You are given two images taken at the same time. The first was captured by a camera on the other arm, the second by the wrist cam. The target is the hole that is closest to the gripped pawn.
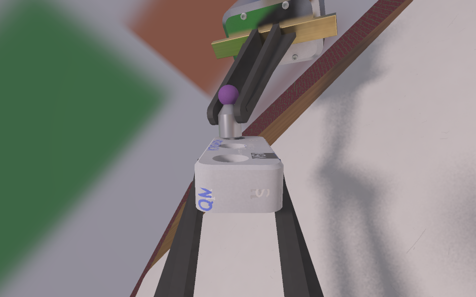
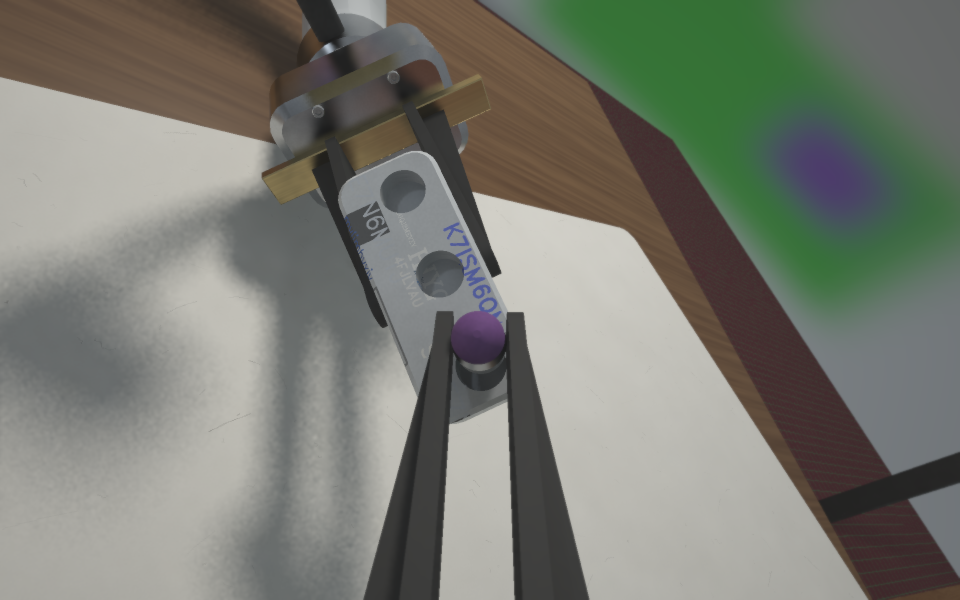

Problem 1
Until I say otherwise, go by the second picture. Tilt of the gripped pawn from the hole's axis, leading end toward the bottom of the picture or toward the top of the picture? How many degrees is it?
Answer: 1.9° up
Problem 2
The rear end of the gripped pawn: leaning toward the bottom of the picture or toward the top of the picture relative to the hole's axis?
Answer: Down
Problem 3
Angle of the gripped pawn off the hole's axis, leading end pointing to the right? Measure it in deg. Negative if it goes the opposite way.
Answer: -3.7
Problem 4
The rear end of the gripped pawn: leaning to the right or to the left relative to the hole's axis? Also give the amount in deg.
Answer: 3.7° right
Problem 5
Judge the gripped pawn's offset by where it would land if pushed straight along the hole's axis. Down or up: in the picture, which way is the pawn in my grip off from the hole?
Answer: up
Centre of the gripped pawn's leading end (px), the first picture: x=230, y=137
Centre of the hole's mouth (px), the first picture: x=233, y=138
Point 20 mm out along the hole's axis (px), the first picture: x=233, y=102
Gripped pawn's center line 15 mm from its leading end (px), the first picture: x=229, y=110
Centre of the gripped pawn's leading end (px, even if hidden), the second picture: x=480, y=349
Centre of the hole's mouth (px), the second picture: x=480, y=364
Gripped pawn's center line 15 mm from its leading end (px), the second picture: x=479, y=342
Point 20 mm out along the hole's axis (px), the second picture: x=472, y=355
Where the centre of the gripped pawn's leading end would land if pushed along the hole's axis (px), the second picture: x=481, y=349
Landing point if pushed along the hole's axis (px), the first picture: x=230, y=138
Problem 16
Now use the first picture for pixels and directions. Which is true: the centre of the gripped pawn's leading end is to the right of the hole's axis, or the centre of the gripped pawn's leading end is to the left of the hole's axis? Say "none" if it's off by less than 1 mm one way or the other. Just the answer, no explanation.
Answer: Left
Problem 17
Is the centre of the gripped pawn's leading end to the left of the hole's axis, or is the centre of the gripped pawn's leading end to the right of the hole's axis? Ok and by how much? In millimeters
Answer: 1.8 mm left
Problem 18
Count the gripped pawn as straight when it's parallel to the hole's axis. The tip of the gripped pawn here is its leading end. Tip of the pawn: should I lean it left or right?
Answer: Left.
